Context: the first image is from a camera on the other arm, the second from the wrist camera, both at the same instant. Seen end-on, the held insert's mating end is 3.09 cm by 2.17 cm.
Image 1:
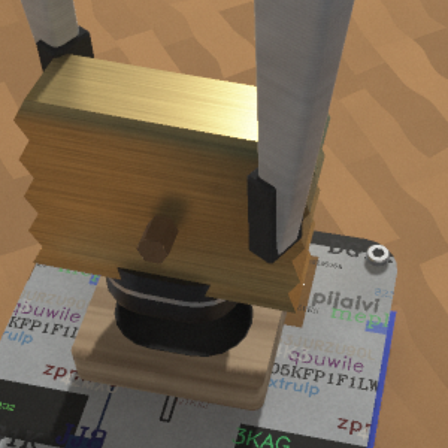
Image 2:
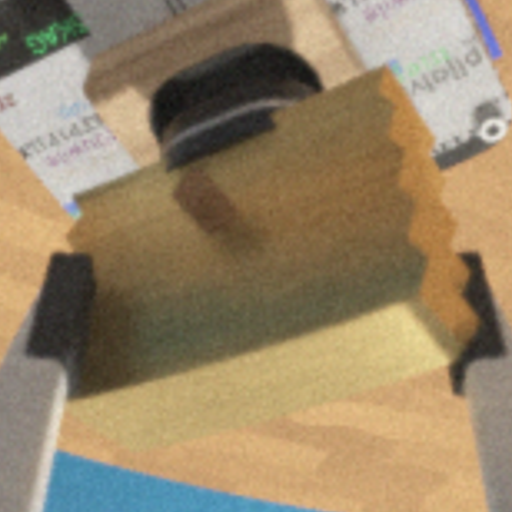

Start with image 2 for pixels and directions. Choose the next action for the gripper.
Tilt the held insert's rear end 3° to the left and 10° nearer to the camera, pivoting on its leading end. Move the held insert 2.3 mm to the left. Then guide it straight in.
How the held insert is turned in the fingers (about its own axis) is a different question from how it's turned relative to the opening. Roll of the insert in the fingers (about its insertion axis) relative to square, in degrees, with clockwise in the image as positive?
-29°
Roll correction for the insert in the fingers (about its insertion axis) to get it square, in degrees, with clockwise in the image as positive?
29°
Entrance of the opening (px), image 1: (183, 311)
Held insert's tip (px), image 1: (174, 287)
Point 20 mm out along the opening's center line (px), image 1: (176, 256)
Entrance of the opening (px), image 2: (235, 110)
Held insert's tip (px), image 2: (248, 133)
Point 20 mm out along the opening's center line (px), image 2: (231, 180)
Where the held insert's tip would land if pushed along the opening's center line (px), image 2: (249, 110)
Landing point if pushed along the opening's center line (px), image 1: (177, 306)
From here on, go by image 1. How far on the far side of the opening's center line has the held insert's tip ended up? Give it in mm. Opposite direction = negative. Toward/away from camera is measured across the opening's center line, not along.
1.9
